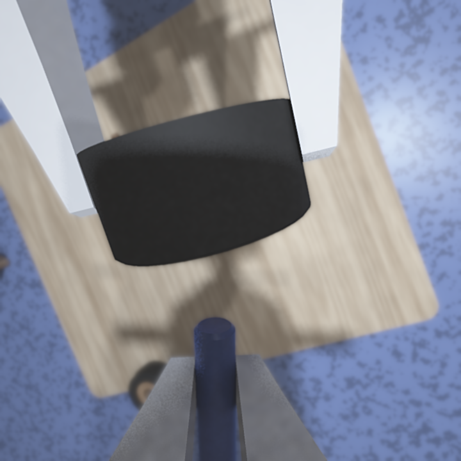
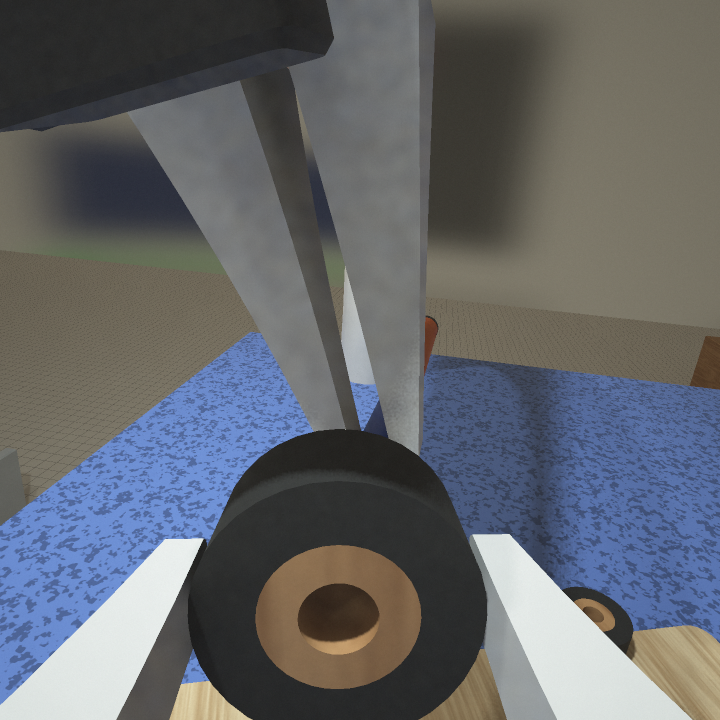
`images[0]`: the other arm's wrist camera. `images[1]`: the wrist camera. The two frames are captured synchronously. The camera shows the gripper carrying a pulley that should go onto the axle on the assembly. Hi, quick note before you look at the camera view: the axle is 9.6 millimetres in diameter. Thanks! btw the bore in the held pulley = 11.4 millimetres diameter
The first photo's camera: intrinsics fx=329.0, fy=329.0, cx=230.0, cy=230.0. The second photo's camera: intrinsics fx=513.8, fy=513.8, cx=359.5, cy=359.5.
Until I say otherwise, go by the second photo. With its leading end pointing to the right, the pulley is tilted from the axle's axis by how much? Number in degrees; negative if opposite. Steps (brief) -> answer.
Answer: Leading end at [340, 538]
20 mm back along its center line: [338, 617]
If it were straight, that would be at [305, 622]
The difference has a component of 28.8 px to the right
At about 7.2 px/mm, that's 28.8 / 7.2 = 4.0 mm
Its tail end leans asin(4.0 / 20) = 12° that way, so its leading end points to the left
So: -12
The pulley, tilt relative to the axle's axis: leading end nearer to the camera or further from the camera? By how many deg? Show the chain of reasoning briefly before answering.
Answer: Leading end at [340, 538]
20 mm back along its center line: [338, 617]
If it were straight, that would be at [305, 622]
The difference has a component of 15.0 px nearer to the camera
At about 5.61 px/mm, that's 15.0 / 5.61 = 2.7 mm
Its tail end leans asin(2.7 / 20) = 8° that way, so its leading end points further from the camera
So: 8° further
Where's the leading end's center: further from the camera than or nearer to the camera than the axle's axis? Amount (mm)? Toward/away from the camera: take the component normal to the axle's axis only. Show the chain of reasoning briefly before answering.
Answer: The second photo: leading end at [340, 538], axle at [365, 475]
The first photo: leading end at [213, 227], axle at [214, 324]
Let g be the gap along the axis, d the offset away from the second photo's camera, and s the offset to the right in the second photo
s ≈ 0.0 mm
In the second photo it looks 11.7 mm out along the axis: 0.51 g + 0.86 d = 11.7
In the first photo it looks 19.8 mm out along the axis: 0.88 g + 0.4 d + 0.27 s = 19.8
Solving: g = 22.3 mm, d = 0.4 mm
So: 0.4 mm further
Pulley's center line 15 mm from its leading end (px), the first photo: [193, 157]
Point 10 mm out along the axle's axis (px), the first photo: [213, 283]
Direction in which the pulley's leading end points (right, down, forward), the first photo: [0.25, 0.94, 0.23]
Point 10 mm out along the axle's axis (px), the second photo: [355, 499]
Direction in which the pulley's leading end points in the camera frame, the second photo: [-0.03, -0.21, 0.98]
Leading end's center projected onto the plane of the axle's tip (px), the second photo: [364, 477]
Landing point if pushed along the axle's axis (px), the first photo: [215, 324]
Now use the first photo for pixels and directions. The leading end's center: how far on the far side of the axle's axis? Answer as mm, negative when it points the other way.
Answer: 0.3
